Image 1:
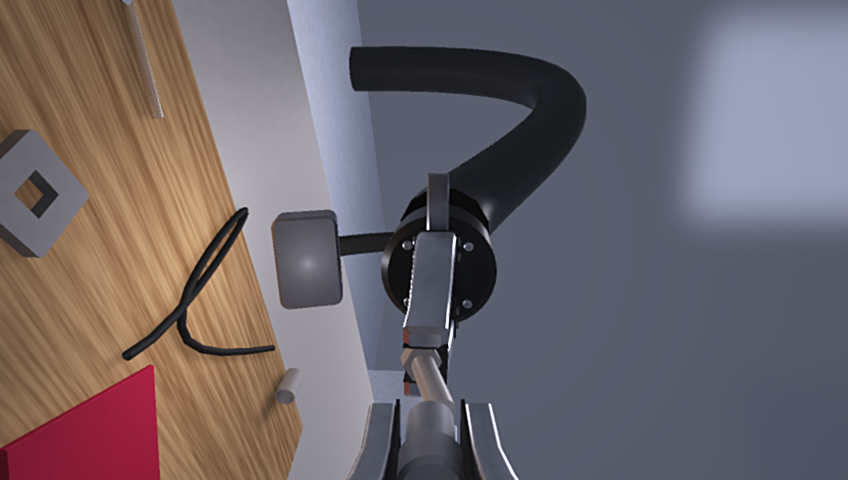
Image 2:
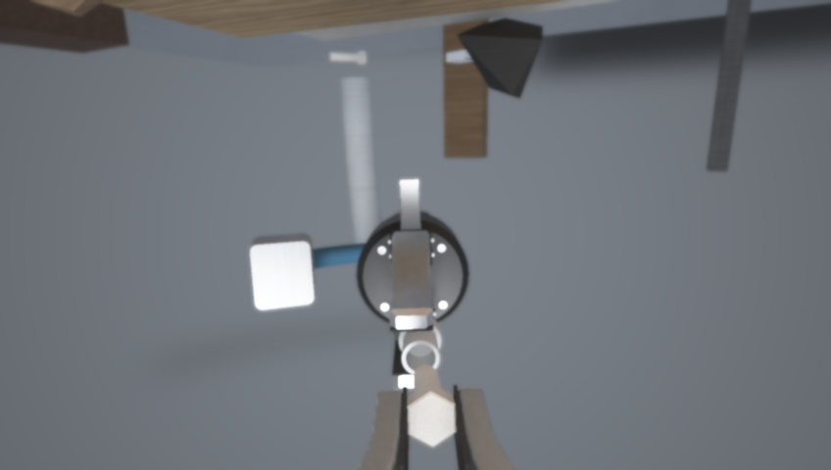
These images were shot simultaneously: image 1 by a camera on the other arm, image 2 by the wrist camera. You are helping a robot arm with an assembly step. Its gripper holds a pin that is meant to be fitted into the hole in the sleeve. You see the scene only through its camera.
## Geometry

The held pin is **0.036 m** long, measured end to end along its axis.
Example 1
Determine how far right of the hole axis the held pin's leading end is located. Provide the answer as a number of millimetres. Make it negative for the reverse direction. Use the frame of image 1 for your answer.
3.7
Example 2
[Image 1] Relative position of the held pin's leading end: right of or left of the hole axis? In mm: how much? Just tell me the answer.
right, 3.7 mm
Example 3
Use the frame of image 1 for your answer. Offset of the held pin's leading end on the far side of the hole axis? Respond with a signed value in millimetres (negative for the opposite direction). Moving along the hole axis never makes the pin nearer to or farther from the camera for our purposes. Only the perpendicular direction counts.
1.6
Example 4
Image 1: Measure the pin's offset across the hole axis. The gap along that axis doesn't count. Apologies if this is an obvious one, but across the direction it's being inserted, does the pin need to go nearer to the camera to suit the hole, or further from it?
nearer
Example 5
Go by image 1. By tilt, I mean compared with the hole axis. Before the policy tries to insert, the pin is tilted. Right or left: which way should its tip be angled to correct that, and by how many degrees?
Left, 12 degrees
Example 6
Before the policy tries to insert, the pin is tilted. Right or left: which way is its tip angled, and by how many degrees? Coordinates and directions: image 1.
Right, 12 degrees
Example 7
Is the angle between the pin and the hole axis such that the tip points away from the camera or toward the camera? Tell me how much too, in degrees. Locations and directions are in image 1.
toward, 1 deg
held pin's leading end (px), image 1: (442, 412)
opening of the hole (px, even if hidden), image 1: (430, 421)
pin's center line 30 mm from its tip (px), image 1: (422, 362)
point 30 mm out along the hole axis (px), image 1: (429, 365)
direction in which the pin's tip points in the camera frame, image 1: [0.21, 0.21, -0.95]
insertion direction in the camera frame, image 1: [0.00, 0.24, -0.97]
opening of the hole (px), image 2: (420, 358)
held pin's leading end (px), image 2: (425, 377)
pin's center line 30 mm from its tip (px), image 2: (430, 410)
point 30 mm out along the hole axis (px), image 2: (422, 407)
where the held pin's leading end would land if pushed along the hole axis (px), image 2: (425, 368)
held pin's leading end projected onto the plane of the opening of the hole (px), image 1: (443, 426)
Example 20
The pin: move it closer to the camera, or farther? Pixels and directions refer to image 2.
Closer
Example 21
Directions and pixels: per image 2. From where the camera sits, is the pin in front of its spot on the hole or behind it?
behind
